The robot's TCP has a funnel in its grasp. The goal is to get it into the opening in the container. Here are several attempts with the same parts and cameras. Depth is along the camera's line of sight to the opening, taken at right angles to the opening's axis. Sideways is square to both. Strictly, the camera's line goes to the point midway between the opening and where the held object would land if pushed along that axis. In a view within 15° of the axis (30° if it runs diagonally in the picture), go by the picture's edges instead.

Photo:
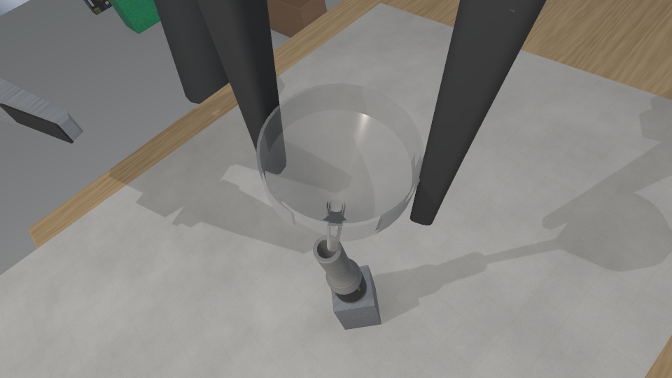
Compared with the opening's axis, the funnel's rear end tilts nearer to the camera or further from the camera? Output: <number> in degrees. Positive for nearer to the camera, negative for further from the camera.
9

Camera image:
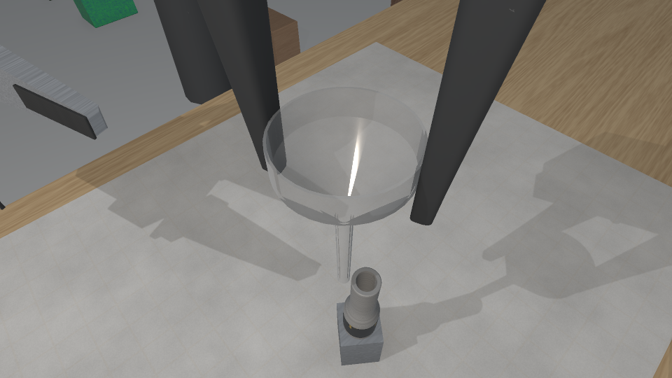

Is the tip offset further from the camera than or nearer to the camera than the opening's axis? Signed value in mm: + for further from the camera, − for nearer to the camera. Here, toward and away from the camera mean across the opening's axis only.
-1.2

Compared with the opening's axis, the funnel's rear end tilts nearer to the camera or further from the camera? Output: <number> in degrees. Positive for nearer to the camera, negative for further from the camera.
-7

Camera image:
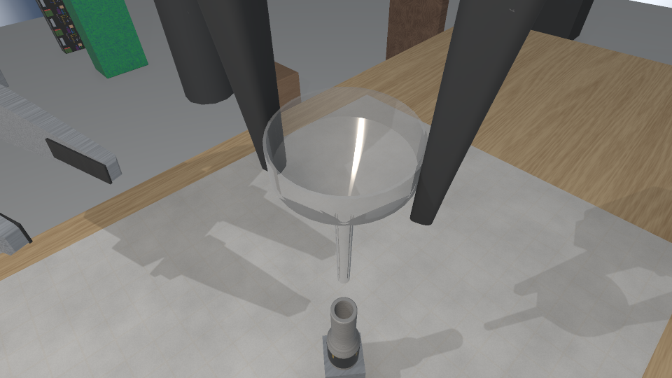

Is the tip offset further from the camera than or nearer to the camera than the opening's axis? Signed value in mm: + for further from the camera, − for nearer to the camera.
1.1

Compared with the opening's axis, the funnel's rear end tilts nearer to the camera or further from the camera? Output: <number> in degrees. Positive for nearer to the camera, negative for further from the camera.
0

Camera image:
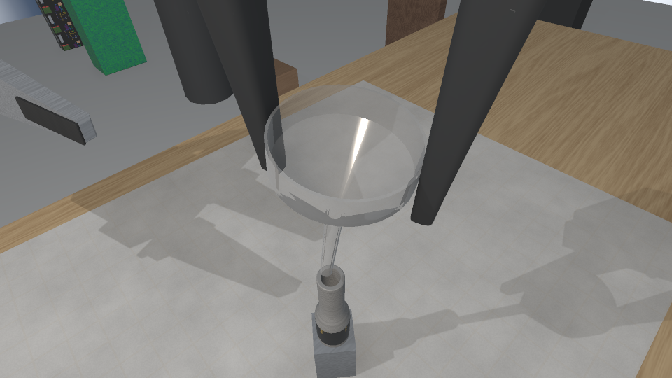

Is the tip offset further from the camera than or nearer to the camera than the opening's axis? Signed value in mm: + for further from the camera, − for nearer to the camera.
-2.9

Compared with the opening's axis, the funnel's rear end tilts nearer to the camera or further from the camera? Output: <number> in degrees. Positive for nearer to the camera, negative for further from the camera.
3

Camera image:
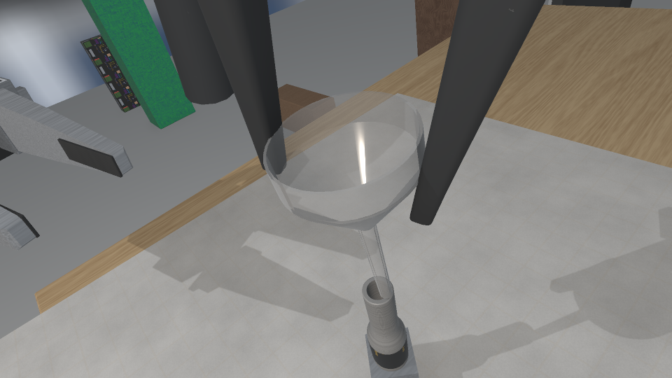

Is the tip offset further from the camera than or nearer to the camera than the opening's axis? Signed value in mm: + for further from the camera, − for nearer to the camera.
-2.7

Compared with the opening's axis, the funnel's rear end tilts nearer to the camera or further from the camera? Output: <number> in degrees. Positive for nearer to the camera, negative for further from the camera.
-2
